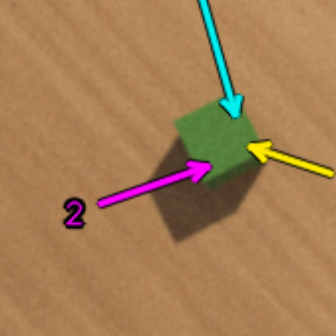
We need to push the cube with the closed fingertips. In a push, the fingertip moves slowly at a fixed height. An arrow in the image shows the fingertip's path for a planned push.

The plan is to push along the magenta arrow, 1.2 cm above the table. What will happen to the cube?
It slides, and turns counterclockwise by about 30° (seen from above).
